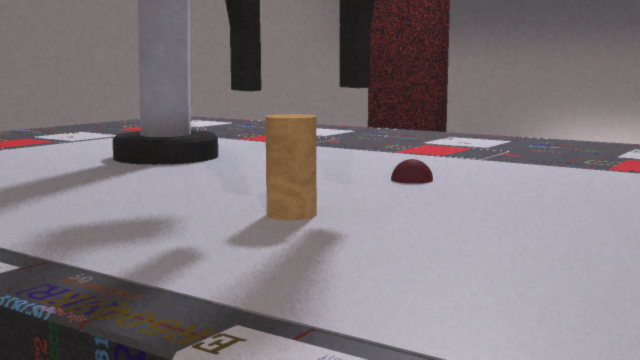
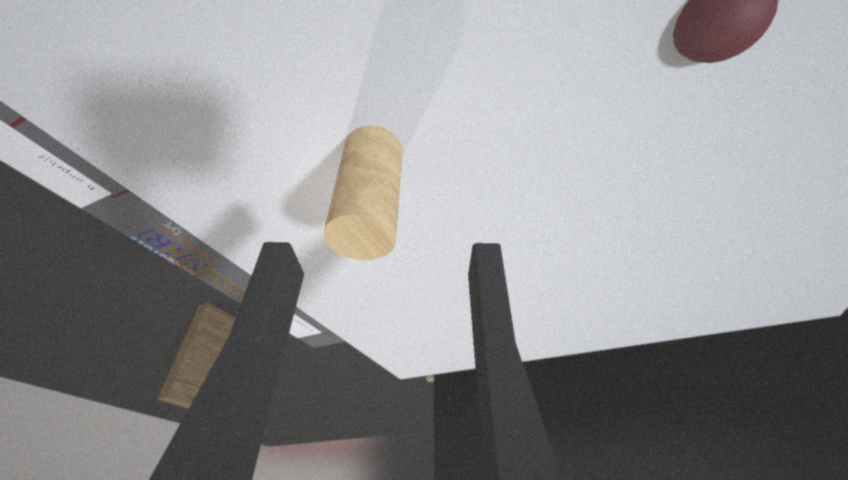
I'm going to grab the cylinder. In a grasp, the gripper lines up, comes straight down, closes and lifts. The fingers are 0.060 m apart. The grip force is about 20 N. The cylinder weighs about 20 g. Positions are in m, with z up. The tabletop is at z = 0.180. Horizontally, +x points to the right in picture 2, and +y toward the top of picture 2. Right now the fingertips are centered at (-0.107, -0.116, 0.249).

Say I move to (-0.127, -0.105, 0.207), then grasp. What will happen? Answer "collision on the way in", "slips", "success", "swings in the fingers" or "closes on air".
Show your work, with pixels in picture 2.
Open fingertips: (266, 156) and (416, 157)
Their height above the table: 0.027 m
Way in: clear.
The fingers overlap it by 0.028 m from their tips.
They meet a corner or a slope.
That's too steep for friction to hold.
Answer: slips
